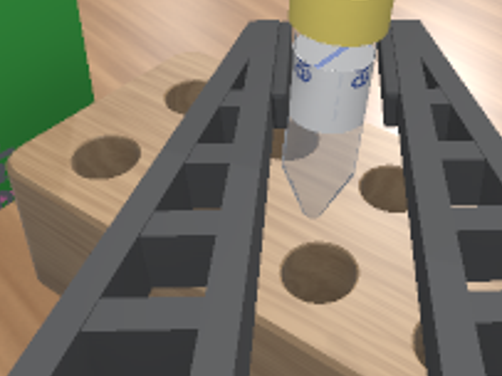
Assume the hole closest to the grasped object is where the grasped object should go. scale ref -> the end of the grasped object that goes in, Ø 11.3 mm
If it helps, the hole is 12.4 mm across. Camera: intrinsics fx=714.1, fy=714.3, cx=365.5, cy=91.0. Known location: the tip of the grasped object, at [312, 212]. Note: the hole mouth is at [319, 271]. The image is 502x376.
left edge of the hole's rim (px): [281, 270]
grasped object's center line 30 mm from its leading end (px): [334, 55]
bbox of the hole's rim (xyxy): [280, 243, 357, 302]
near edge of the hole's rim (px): [318, 302]
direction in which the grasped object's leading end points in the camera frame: [-0.14, 0.82, 0.56]
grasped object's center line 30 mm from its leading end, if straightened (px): [318, 54]
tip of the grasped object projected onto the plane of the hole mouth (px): [310, 249]
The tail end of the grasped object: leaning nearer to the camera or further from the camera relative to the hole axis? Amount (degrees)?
0 deg
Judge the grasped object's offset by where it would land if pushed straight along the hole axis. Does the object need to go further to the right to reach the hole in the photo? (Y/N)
Y
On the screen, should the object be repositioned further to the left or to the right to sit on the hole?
It should be repositioned further to the right.
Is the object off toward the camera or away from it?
away
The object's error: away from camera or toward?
Away from the camera.
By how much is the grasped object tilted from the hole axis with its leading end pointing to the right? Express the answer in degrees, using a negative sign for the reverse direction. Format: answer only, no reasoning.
-4
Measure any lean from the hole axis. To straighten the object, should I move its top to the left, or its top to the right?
Top to the left
